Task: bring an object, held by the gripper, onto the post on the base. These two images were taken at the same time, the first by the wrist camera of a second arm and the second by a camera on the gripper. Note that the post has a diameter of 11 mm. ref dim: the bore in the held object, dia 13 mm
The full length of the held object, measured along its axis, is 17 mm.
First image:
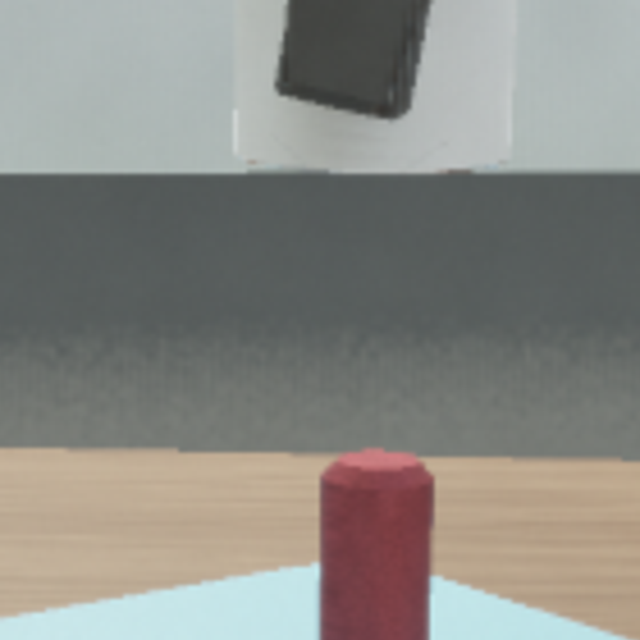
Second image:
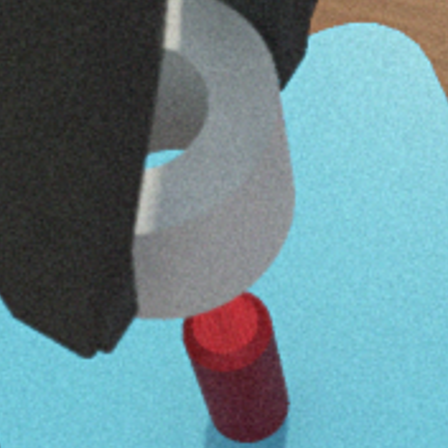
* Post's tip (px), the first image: [378, 459]
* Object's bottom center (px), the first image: [371, 156]
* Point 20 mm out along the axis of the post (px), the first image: [383, 248]
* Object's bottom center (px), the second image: [169, 206]
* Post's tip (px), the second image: [225, 323]
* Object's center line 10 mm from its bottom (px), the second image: [151, 150]
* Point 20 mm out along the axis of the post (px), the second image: [200, 238]
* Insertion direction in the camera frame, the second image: [0.15, 0.27, 0.95]
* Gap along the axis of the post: 28.6 mm
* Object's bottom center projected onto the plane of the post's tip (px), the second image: [209, 332]
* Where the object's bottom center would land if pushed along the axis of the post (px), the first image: [364, 463]
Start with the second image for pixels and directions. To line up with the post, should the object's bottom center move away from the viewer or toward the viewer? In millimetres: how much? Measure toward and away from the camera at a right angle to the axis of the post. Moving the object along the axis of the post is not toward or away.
Away, 0.5 mm
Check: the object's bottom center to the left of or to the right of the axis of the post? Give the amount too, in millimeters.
Left, 2.0 mm
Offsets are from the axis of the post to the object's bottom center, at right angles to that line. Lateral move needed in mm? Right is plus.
2.0 mm
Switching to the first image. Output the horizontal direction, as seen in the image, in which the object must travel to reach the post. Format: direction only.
right
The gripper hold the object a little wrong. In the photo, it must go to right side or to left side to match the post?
Right side
